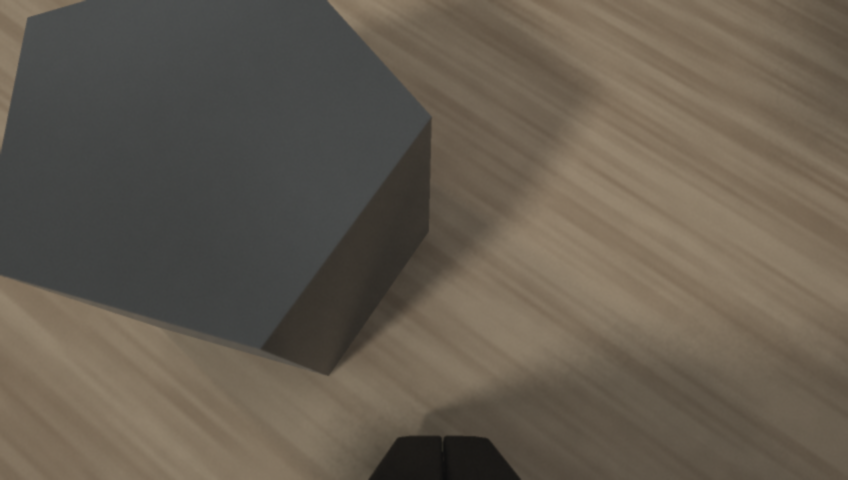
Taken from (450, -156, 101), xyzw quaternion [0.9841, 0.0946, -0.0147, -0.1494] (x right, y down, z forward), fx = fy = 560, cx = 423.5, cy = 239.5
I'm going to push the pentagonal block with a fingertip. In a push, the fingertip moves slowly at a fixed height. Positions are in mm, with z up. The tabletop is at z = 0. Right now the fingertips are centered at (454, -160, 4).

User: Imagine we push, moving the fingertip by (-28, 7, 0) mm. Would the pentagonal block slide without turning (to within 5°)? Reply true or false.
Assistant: false

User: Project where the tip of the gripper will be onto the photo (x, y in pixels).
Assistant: (286, 364)

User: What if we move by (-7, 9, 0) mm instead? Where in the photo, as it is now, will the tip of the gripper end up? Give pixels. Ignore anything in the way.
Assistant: (410, 379)

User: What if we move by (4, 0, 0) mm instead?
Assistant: (467, 449)
